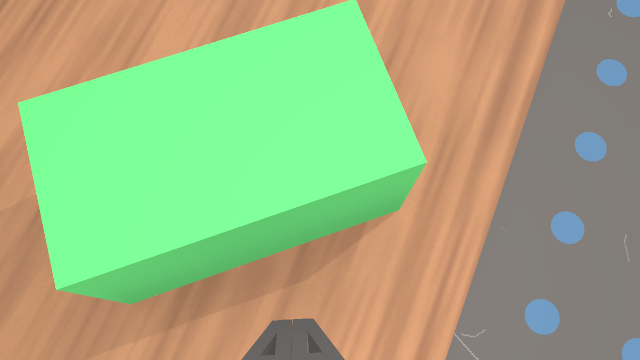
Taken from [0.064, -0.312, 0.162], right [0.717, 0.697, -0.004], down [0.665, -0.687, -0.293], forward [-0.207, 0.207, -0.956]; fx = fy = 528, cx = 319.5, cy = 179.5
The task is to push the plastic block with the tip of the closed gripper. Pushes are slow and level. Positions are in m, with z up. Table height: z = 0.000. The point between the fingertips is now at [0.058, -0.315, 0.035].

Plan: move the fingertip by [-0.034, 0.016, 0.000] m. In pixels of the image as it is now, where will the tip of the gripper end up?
[244, 188]

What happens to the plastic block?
It slides along with almost no turn.

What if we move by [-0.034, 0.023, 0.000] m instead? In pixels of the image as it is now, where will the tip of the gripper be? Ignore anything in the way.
[262, 167]

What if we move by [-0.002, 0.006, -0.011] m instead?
[306, 309]

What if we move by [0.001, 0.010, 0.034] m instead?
[327, 289]
